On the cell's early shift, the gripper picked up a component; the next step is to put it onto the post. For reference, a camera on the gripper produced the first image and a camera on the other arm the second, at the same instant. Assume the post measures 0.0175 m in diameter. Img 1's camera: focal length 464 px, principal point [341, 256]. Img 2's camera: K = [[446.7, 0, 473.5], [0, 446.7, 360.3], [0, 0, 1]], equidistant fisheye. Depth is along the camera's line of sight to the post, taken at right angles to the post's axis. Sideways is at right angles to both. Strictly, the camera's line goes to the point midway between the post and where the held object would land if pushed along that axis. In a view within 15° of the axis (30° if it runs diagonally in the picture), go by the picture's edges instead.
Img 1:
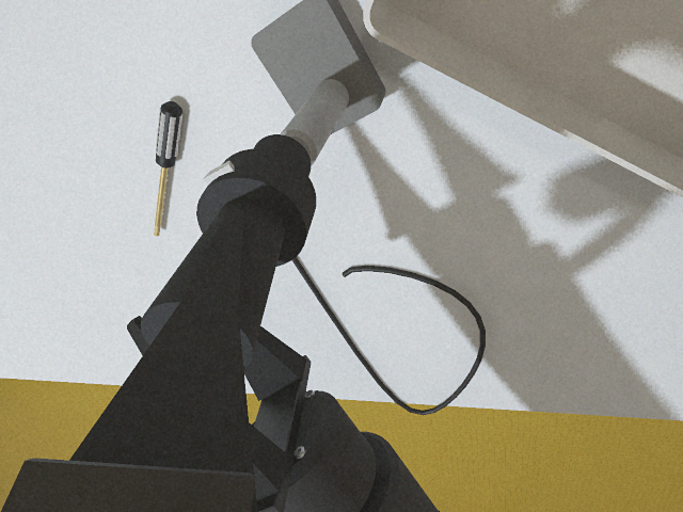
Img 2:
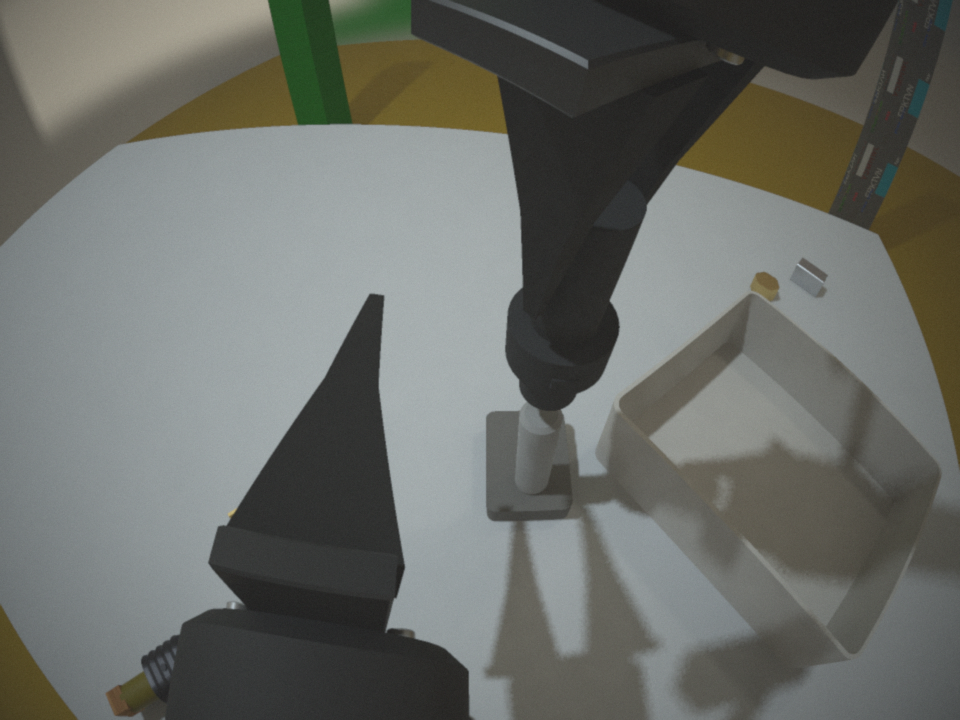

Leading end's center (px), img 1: [281, 161]
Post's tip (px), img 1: [294, 152]
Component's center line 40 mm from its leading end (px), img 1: [250, 227]
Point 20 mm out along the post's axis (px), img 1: [278, 176]
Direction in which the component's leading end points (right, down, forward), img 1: [0.14, -0.65, 0.75]
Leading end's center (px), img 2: [548, 384]
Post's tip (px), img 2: [541, 413]
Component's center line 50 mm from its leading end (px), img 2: [569, 294]
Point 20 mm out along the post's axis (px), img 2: [545, 384]
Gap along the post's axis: 15 mm
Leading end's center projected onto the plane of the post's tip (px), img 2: [545, 406]
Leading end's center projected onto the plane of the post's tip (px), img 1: [293, 144]

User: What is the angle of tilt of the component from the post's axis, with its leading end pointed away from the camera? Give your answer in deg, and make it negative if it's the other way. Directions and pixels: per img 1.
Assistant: 0

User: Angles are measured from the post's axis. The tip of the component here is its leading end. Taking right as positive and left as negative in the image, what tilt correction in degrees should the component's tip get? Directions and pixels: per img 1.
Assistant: 5°

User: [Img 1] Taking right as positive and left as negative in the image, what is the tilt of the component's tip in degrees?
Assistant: -5°

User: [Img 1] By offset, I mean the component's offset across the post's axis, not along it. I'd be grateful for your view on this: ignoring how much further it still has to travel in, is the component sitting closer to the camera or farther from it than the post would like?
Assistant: closer

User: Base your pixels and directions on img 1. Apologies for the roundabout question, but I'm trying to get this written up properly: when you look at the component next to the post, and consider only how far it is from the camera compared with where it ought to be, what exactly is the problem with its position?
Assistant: It's too close to the camera
